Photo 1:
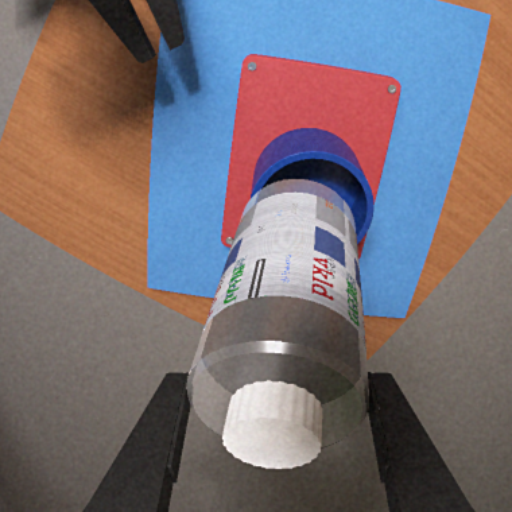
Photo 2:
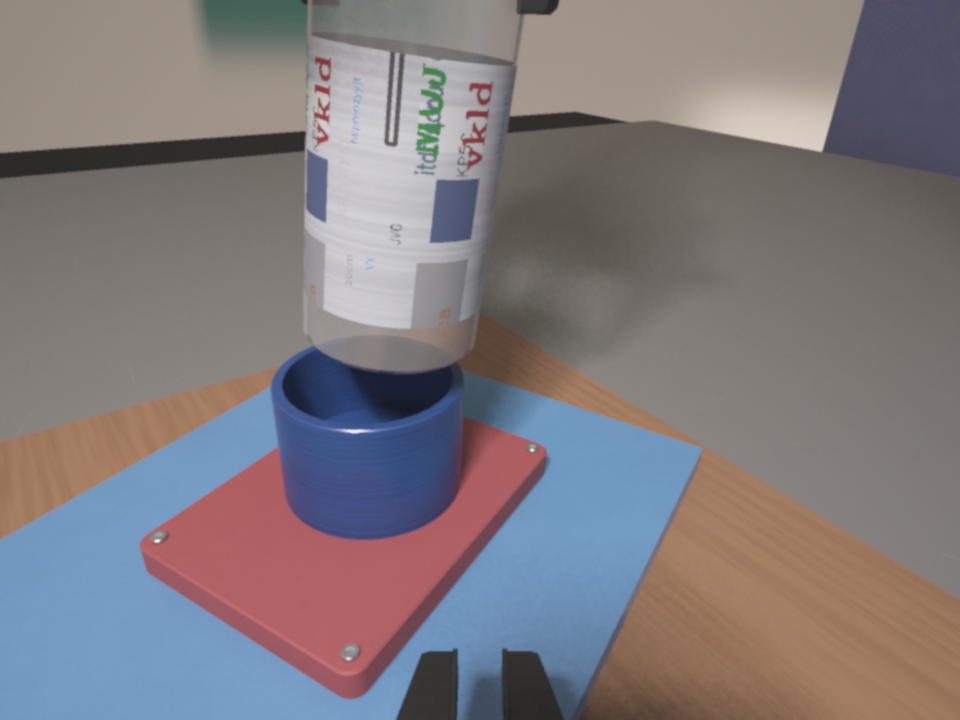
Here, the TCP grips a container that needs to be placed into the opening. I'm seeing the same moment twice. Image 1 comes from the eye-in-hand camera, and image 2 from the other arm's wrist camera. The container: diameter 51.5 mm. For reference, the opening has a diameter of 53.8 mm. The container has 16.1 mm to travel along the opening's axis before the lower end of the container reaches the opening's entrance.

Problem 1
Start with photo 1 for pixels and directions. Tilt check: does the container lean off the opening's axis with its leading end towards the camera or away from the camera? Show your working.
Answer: If it were straight, the container would be seen about 28° from end-on
It's seen about 31° from end-on
Its back end leans 31 - 28 = 3° away from the camera, so its leading end points towards the camera
=> towards

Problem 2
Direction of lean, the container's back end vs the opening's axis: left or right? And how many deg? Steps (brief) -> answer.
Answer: Leading end at [297, 229]
50 mm back along its center line: [289, 299]
If it were straight, that would be at [302, 295]
The difference has a component of 13.9 px left
At about 2.81 px/mm, that's 13.9 / 2.81 = 4.9 mm
Its back end leans asin(4.9 / 50) = 6° that way, so its leading end points right
=> 6 degrees left
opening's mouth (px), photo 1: [312, 211]
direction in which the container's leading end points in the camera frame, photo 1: [0.09, -0.42, 0.90]
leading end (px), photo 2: [390, 334]
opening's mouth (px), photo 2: [369, 376]
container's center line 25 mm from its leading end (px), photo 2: [397, 257]
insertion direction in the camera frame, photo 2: [-0.04, 0.88, 0.48]
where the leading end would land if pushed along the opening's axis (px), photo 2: [391, 380]
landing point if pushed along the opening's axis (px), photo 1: [296, 213]

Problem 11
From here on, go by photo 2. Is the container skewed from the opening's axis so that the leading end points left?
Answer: yes

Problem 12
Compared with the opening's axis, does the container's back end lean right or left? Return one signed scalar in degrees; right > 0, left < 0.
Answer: 6
